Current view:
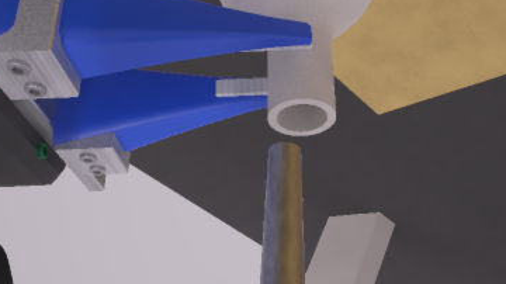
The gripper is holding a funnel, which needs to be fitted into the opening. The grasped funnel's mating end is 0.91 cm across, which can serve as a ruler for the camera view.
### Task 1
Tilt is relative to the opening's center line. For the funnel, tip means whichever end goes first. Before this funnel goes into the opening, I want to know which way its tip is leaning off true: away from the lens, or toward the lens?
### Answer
Away from the lens

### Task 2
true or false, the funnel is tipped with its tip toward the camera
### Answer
false

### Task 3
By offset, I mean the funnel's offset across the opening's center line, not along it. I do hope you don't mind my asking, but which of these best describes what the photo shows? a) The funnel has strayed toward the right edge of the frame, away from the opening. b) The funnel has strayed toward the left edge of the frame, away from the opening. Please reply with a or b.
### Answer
b

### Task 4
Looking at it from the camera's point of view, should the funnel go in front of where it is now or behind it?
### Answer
behind

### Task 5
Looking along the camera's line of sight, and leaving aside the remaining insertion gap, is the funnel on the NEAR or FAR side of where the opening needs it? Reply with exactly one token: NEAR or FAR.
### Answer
NEAR

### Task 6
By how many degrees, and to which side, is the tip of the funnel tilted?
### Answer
2° to the right

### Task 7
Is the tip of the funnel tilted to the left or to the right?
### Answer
The tip is tilted to the right.

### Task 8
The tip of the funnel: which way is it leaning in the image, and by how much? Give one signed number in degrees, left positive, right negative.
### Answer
-2°
